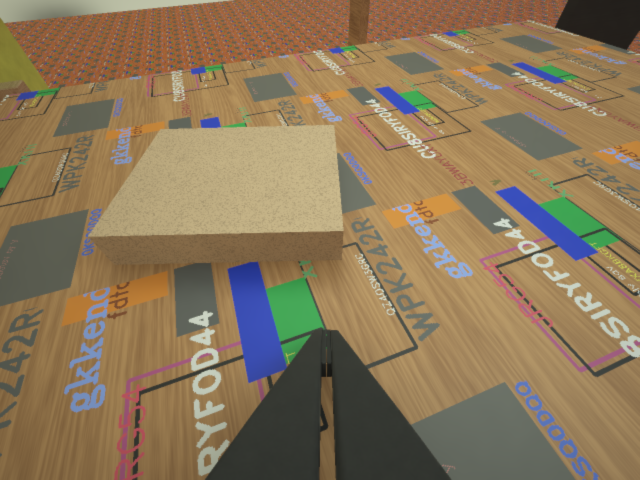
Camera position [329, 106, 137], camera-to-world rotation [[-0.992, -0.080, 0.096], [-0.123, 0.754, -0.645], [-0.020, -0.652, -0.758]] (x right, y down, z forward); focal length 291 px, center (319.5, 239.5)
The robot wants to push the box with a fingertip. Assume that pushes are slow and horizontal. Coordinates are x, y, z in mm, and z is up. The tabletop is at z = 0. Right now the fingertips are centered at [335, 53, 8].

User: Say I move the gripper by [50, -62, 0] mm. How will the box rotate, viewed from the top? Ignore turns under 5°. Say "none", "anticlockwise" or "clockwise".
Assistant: none
